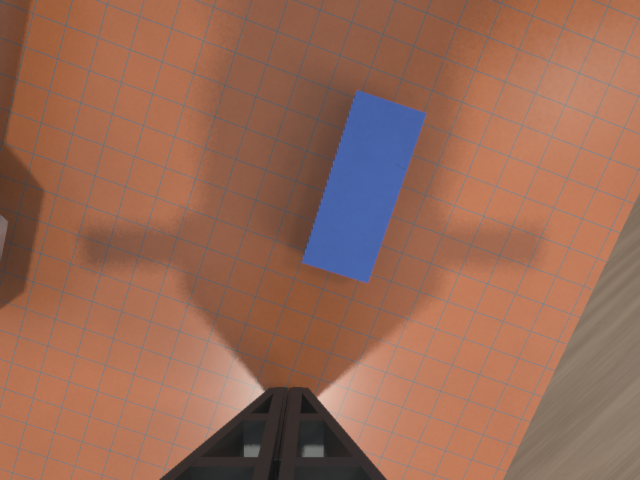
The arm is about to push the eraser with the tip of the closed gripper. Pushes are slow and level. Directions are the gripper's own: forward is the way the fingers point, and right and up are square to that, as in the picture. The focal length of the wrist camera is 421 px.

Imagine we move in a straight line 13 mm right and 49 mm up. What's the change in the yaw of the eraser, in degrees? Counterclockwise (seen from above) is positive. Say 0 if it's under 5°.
0

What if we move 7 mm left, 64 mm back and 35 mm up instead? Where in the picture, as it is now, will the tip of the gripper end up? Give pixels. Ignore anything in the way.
(207, 423)
